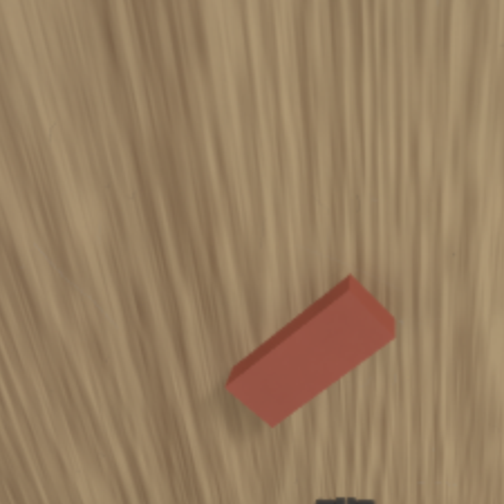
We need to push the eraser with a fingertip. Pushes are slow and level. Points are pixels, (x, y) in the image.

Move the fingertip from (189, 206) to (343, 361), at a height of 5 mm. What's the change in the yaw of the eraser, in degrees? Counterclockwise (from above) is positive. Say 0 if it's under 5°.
-46
